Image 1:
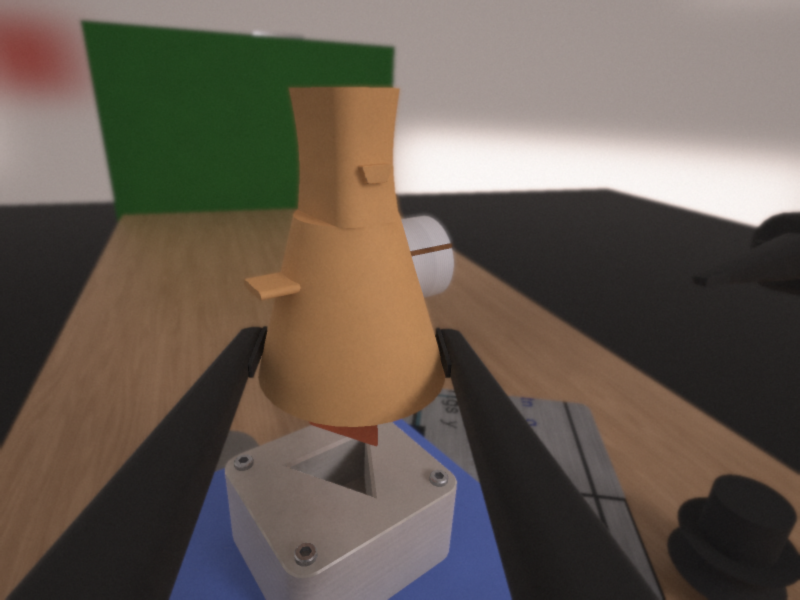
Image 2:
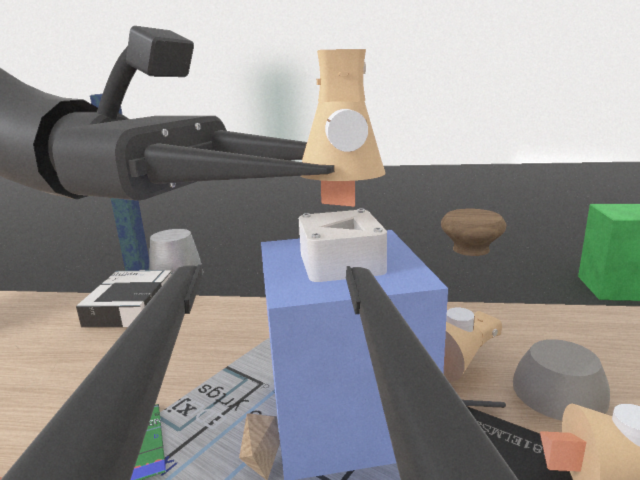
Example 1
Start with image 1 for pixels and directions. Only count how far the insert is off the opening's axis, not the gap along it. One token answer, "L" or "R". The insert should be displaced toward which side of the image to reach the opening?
L

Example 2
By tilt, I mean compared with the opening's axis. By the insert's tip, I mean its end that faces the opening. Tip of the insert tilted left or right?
Right

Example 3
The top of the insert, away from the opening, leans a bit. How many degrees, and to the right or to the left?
2° to the left

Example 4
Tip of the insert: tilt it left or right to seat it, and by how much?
Left by 2°

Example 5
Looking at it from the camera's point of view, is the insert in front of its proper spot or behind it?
front

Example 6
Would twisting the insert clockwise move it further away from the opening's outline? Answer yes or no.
Yes

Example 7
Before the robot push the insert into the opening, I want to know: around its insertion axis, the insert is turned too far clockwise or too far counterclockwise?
Too far clockwise

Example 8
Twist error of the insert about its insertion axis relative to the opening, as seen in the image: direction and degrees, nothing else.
clockwise 4°
